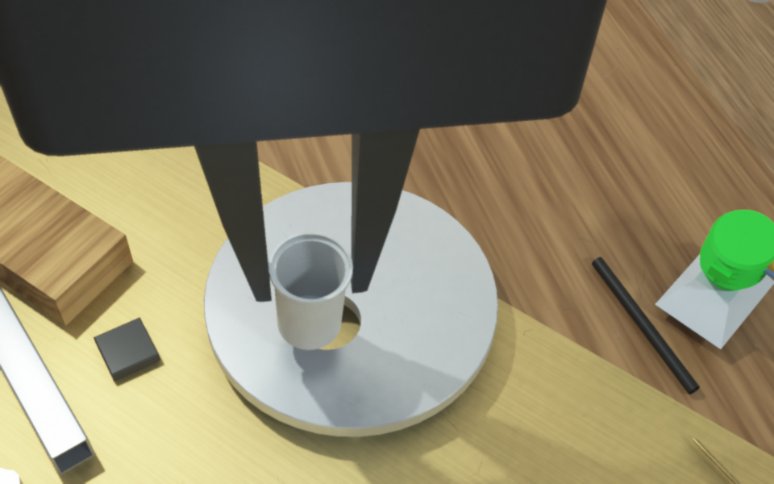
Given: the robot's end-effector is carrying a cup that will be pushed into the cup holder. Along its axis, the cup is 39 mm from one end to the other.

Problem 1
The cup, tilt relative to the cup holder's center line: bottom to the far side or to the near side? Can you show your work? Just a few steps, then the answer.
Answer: If it were straight, the cup would be seen about 32° from end-on
It's seen about 30° from end-on
Its top leans 32 - 30 = 2° to the near side, so its bottom points to the far side
Answer: Far side
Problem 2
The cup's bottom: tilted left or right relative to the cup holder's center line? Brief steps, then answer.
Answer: Bottom at [309, 321]
30 mm back along its center line: [310, 280]
If it were straight, that would be at [307, 277]
The difference has a component of 3.0 px right
At about 2.78 px/mm, that's 3.0 / 2.78 = 1.1 mm
Its top leans asin(1.1 / 30) = 2° that way, so its bottom points left
Answer: Left
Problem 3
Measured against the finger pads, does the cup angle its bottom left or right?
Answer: Left
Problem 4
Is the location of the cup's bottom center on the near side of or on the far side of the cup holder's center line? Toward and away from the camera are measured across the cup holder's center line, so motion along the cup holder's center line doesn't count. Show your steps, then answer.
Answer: Bottom at [309, 321], cup holder at [327, 320]
Gap along the axis ≈ 12.4 mm
Pushed straight in, it lands at [309, 338]
Its miss has a component of 17.8 px to the near side
Scale that way ≈ 2.15 px/mm
Offset = 17.8 / 2.15 = 8.3 mm
Answer: Near side
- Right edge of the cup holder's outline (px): [361, 318]
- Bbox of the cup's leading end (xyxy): [277, 294, 340, 349]
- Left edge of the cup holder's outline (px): [293, 321]
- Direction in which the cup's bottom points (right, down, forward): [-0.08, 0.57, 0.82]
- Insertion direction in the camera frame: [-0.04, 0.60, 0.80]
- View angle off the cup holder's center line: 32°
